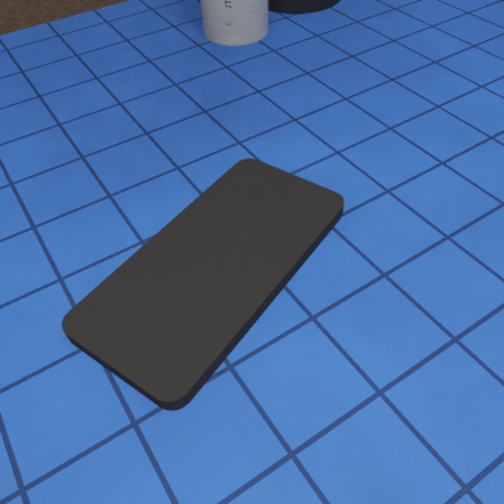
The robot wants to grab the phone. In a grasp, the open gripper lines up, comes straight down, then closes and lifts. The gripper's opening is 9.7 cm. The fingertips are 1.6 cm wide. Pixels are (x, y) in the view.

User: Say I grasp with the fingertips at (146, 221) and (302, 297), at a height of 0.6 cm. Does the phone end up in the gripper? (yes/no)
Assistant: yes
